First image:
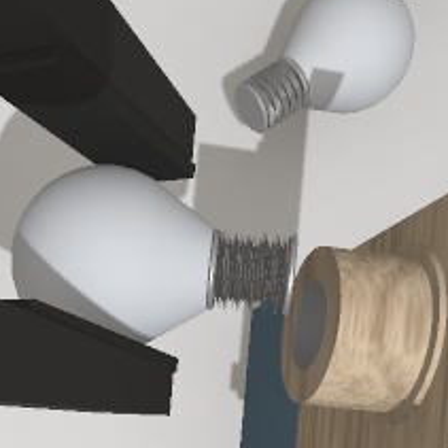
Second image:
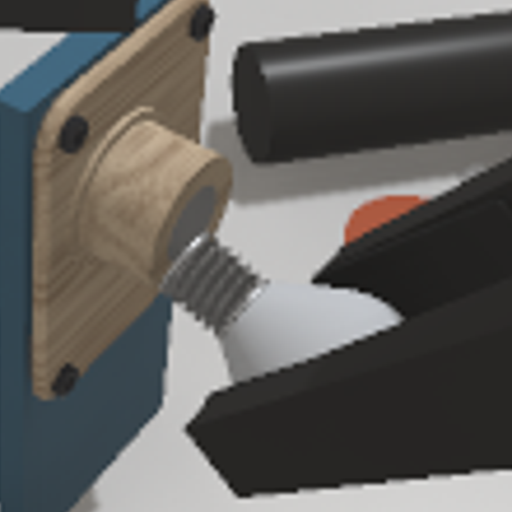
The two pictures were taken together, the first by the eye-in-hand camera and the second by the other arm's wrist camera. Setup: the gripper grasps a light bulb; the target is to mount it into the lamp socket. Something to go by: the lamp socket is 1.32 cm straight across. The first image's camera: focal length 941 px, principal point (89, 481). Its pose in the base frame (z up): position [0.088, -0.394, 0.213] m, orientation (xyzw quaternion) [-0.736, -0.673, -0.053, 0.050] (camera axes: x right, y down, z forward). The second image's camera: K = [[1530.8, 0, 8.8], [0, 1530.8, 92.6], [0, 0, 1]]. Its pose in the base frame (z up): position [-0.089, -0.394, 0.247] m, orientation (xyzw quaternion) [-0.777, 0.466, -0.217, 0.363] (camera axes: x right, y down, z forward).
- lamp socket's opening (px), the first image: (308, 325)
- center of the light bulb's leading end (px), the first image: (293, 275)
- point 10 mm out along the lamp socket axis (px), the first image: (242, 317)
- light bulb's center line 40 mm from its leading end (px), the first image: (24, 255)
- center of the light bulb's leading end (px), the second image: (183, 260)
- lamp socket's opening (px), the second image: (192, 224)
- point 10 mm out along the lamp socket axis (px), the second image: (249, 253)
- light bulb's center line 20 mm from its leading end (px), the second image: (290, 349)
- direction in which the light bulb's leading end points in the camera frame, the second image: [-0.74, -0.61, 0.29]
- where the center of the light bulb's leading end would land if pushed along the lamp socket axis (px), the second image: (166, 251)
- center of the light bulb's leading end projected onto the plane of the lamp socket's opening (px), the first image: (312, 278)
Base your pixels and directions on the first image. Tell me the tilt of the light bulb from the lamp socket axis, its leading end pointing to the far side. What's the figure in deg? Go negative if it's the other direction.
-16
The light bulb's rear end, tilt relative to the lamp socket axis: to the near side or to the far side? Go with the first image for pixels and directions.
far side
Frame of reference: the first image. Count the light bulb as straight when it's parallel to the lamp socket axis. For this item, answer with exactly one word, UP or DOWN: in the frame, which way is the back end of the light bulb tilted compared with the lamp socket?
DOWN
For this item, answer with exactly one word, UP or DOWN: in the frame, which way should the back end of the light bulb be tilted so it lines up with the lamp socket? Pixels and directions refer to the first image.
UP
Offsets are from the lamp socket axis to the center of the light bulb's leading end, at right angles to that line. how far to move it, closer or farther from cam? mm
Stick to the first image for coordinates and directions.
closer, 1.8 mm
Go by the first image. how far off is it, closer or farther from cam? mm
farther, 1.8 mm
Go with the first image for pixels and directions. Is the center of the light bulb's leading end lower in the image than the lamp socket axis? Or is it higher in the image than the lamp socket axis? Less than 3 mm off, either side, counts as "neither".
higher
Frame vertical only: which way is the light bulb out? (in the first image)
Toward the top
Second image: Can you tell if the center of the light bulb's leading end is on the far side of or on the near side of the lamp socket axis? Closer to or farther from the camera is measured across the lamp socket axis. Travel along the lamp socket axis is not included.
near side
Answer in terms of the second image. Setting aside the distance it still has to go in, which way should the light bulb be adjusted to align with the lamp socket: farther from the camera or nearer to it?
Farther
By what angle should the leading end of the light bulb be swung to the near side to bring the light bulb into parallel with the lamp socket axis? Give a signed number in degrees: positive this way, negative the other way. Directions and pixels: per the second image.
-12
